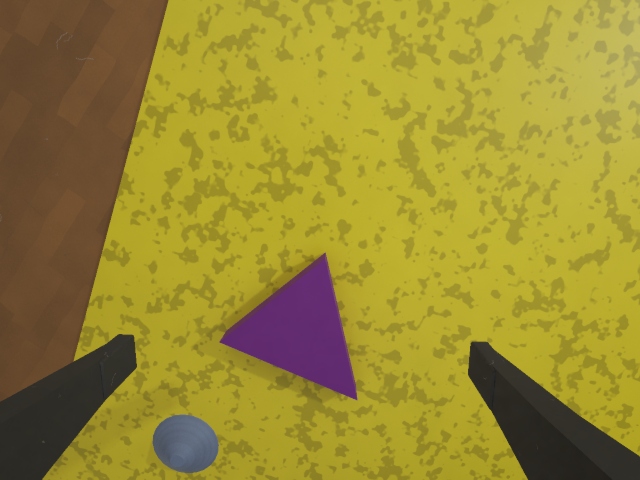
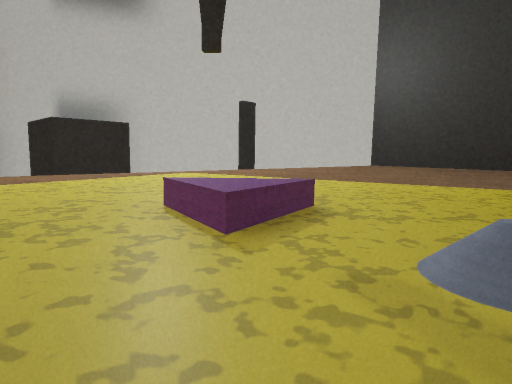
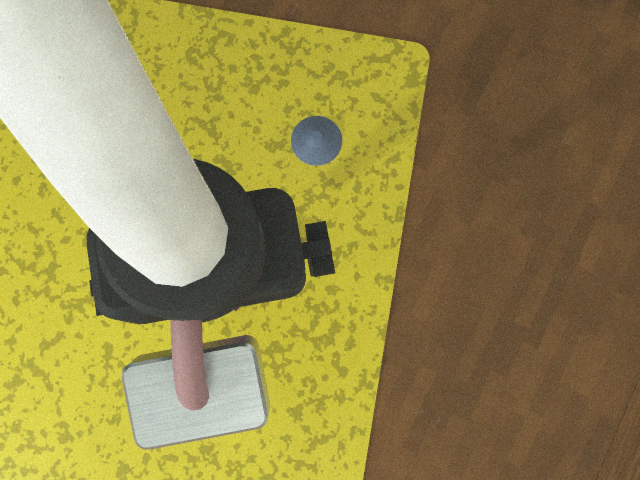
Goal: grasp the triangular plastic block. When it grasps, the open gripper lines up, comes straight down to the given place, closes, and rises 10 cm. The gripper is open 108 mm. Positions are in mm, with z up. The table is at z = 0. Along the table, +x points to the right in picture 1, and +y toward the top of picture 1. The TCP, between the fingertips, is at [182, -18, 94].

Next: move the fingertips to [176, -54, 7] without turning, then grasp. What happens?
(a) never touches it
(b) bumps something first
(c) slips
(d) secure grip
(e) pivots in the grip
d

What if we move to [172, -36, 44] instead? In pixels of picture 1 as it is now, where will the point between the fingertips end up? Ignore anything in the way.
[287, 339]

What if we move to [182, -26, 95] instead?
[301, 381]

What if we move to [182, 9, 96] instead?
[298, 277]

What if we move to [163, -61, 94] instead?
[247, 467]

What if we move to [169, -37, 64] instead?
[276, 361]

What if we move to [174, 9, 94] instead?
[272, 276]

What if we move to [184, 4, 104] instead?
[302, 300]
